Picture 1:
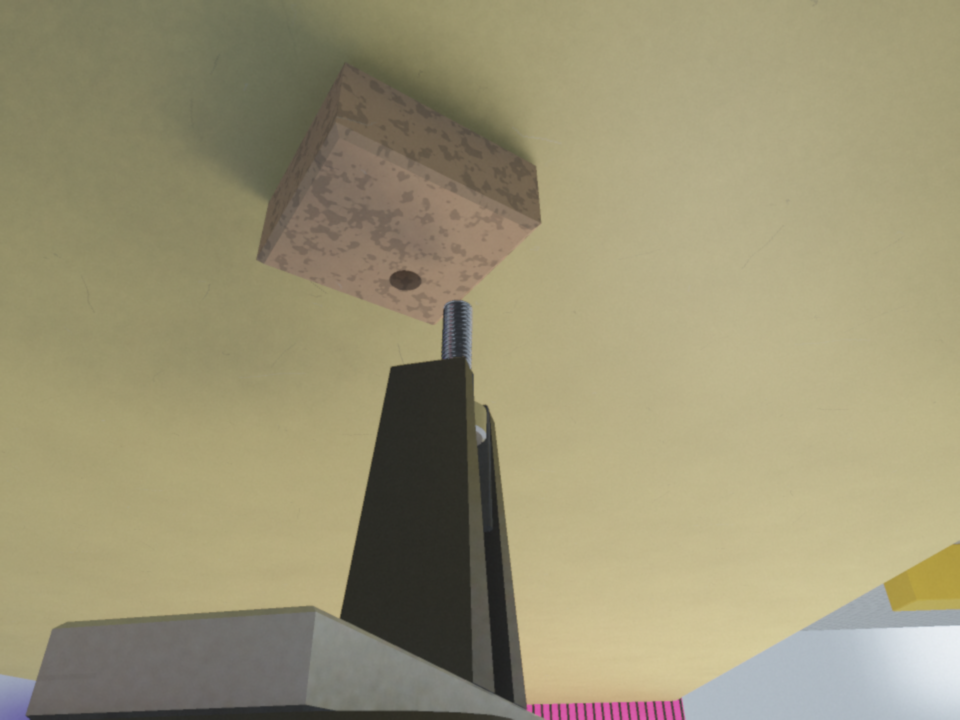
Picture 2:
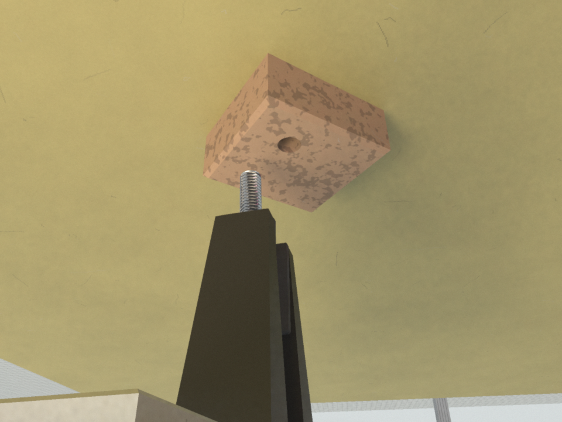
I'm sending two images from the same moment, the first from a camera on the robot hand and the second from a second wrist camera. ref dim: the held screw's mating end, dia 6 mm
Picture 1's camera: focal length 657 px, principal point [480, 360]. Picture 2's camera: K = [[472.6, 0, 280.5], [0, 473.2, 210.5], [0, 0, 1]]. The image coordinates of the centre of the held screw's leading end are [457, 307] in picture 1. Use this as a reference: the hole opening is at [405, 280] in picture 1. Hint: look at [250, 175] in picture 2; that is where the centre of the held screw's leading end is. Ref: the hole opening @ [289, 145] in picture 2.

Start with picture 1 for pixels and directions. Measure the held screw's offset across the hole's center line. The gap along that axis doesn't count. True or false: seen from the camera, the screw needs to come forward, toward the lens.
False

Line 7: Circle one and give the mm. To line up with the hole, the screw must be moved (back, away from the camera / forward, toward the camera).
Back, away from the camera, 3.1 mm

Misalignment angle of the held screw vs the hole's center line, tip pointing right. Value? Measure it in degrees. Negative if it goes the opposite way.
1

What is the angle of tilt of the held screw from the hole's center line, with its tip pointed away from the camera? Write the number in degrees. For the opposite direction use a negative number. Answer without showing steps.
-1
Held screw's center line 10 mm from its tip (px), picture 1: [456, 349]
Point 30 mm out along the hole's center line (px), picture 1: [398, 407]
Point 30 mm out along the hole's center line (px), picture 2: [292, 237]
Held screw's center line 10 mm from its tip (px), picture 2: [250, 205]
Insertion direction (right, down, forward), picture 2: [-0.02, -0.85, 0.53]
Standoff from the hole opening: 8.8 mm
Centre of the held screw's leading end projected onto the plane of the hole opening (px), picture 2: [251, 151]
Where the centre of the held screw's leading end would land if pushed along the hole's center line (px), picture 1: [458, 273]
